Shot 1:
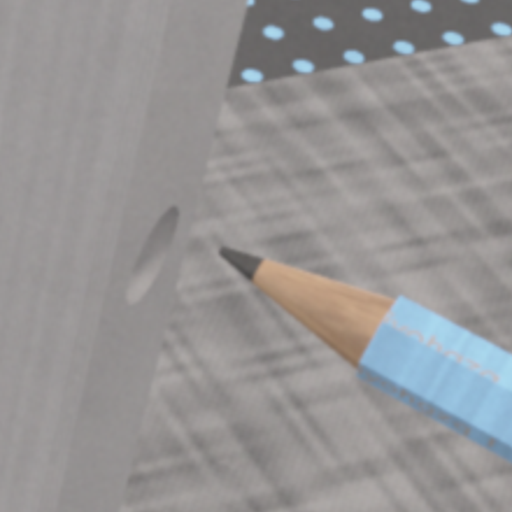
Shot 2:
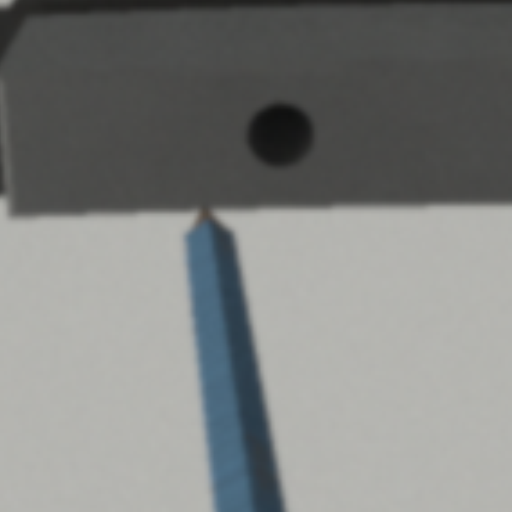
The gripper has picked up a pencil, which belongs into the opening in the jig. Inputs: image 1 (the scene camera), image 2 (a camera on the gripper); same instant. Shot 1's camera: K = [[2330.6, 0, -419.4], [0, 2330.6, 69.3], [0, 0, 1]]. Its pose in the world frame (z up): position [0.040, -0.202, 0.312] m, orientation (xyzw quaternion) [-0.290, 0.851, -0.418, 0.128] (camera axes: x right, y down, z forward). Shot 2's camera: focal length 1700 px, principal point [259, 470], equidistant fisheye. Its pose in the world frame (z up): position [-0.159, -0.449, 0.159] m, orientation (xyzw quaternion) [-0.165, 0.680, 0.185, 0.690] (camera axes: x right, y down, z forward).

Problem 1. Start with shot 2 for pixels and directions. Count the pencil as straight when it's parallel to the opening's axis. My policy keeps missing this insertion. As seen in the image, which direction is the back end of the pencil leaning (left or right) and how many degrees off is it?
Right, 5.1 degrees

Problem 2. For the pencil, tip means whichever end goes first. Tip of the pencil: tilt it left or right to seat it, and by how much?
Right by 5.1°

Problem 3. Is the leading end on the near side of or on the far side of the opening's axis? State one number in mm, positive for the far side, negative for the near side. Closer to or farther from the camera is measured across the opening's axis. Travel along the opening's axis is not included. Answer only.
+9.7

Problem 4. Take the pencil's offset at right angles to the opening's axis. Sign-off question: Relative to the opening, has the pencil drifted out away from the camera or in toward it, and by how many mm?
Out away from the camera, 9.7 mm

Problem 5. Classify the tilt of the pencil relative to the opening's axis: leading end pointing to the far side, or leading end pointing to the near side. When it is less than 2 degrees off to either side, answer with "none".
none
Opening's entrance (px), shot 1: [152, 255]
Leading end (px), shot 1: [220, 250]
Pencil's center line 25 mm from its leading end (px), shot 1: [484, 394]
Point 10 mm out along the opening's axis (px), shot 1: [249, 299]
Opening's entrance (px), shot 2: [280, 135]
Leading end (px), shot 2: [204, 209]
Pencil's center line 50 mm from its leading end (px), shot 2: [224, 347]
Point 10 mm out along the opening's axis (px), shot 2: [281, 155]
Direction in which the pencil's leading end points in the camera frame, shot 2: [-0.08, -0.48, 0.87]
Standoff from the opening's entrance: 8.6 mm
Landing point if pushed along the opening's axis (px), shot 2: [206, 190]
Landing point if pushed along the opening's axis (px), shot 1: [133, 210]
